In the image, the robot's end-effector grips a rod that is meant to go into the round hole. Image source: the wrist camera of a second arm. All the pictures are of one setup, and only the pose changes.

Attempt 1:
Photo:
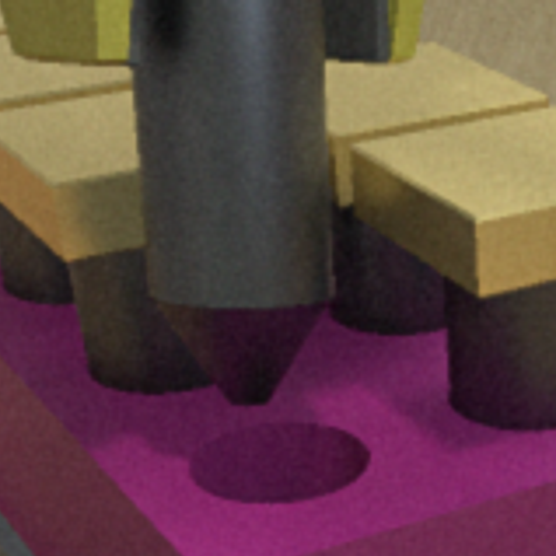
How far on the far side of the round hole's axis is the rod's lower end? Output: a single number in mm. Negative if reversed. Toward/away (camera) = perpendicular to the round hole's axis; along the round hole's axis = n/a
4
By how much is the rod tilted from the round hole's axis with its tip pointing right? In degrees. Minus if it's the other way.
-4
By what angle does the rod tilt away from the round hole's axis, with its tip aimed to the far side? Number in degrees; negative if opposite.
-12

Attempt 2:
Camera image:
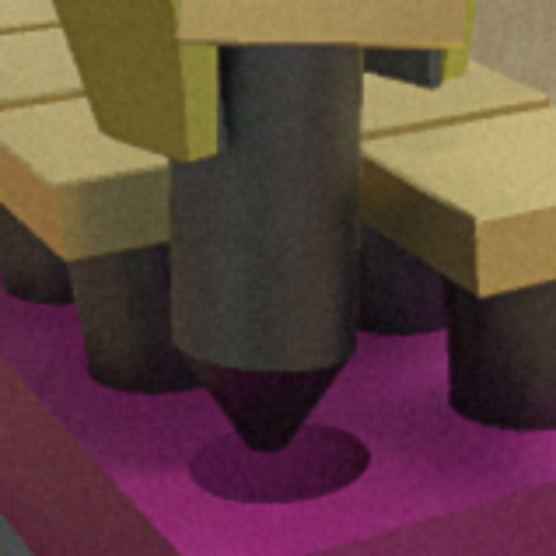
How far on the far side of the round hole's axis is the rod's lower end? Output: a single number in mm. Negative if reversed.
2
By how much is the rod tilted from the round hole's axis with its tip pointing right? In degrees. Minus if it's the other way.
-7
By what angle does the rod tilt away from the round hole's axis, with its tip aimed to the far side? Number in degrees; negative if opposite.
-5

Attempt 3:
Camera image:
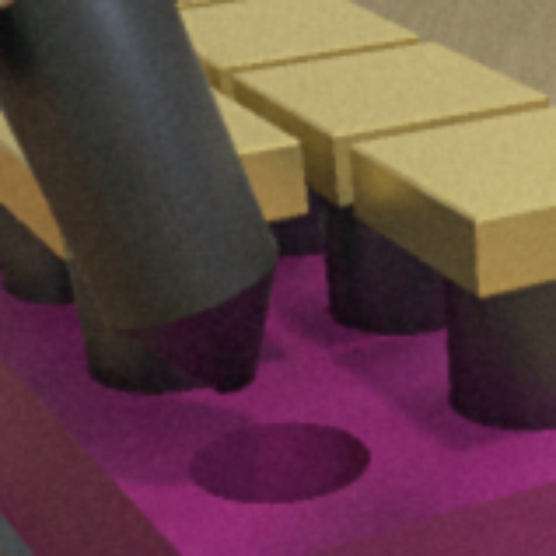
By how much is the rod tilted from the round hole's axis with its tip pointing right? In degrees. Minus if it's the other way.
16

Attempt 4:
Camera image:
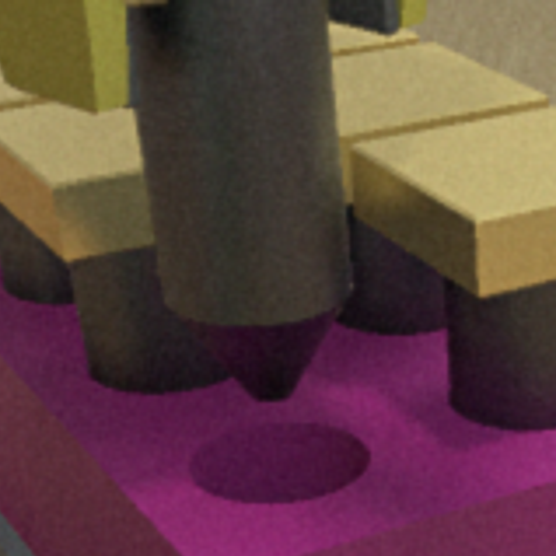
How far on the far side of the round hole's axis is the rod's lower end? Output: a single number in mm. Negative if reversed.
0
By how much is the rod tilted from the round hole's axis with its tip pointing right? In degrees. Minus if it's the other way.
0
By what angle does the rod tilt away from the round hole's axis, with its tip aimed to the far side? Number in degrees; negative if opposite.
0

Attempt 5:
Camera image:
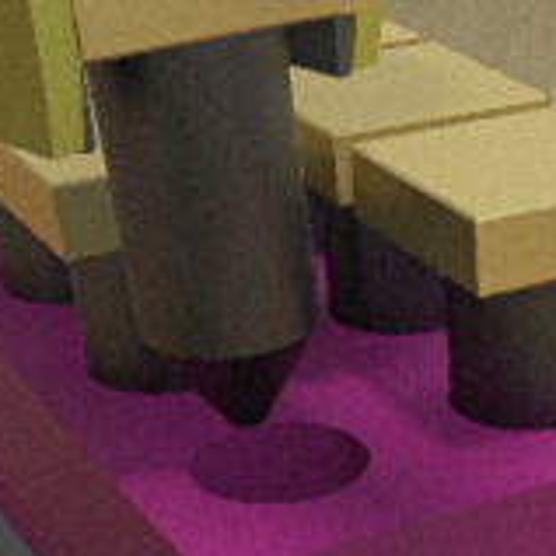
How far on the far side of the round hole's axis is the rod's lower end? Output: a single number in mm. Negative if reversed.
5
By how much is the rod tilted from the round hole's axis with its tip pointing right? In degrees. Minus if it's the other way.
2
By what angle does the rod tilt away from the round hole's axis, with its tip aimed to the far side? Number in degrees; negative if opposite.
1

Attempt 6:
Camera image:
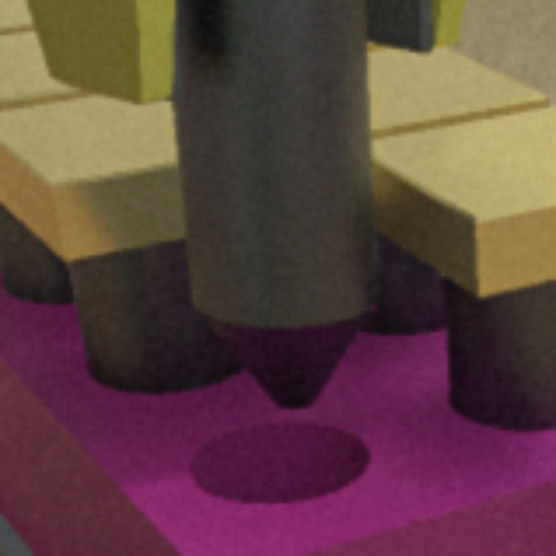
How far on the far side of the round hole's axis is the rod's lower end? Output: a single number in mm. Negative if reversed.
1
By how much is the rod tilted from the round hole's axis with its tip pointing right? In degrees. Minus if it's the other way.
-2
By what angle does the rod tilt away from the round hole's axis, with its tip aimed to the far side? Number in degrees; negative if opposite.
-4

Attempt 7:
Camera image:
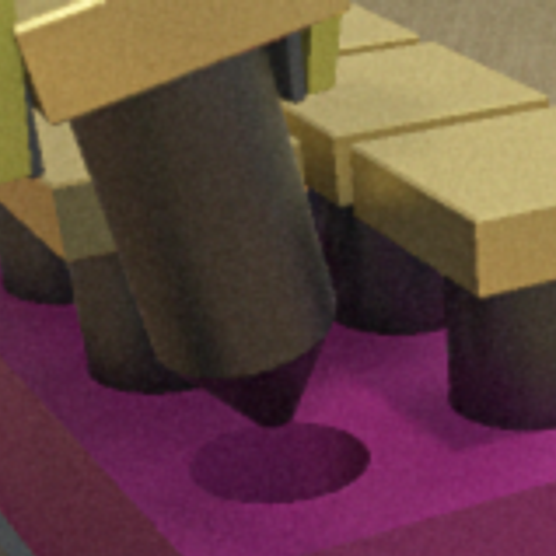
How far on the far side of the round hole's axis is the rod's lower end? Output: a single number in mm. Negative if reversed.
0
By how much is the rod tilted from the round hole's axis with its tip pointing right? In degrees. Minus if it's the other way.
9
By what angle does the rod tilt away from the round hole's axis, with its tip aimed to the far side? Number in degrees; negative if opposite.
9
